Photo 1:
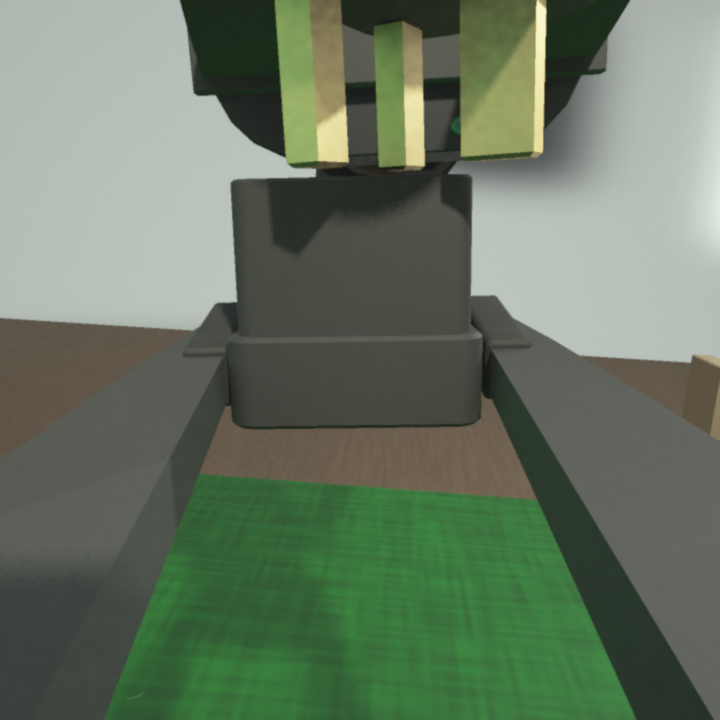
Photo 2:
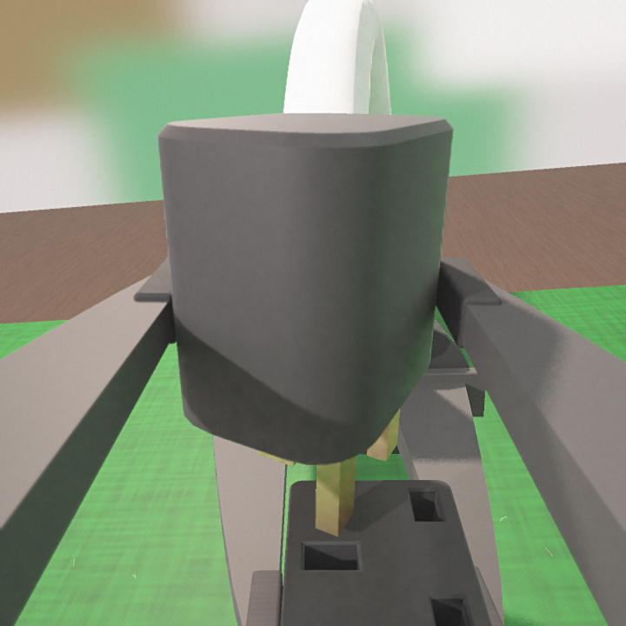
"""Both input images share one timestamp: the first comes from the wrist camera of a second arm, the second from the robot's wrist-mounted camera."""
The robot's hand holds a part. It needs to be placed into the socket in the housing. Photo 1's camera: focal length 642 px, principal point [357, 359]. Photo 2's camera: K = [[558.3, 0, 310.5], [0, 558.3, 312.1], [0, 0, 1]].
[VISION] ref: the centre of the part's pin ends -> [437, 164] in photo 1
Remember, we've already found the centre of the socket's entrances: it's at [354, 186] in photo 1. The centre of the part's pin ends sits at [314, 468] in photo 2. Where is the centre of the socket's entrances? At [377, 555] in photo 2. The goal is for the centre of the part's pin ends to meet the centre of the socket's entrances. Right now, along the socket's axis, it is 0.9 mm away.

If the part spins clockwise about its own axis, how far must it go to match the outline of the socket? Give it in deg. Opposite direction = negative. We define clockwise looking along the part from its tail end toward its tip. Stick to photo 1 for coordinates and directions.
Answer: -27

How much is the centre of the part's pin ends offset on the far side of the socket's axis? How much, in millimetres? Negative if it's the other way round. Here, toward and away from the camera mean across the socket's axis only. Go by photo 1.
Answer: -19

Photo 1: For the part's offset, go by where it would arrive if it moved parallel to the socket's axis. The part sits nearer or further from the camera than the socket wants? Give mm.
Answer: Nearer, 19 mm.

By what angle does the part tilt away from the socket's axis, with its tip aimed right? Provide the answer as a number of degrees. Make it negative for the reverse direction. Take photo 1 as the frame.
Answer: 1

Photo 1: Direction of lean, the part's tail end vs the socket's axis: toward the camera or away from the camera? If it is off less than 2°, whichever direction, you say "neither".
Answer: toward

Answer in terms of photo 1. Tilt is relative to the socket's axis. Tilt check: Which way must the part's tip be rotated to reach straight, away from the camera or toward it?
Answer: The tip must be rotated 3° toward the camera.

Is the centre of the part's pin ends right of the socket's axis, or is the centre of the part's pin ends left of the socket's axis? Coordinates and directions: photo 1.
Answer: right
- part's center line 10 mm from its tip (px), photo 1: [436, 71]
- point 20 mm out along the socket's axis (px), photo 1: [351, 39]
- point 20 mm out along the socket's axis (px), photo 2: [382, 456]
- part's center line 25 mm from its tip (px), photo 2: [316, 350]
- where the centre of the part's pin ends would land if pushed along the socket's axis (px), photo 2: [314, 472]
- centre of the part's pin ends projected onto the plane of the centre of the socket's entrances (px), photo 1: [437, 172]

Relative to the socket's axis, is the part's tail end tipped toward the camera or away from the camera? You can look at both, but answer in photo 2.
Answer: away

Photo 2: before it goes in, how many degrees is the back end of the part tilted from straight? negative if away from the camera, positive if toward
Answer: -3°

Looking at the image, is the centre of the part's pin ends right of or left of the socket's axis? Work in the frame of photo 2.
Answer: left

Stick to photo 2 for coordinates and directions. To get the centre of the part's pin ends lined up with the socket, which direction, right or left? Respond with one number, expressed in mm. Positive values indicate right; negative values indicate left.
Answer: 11
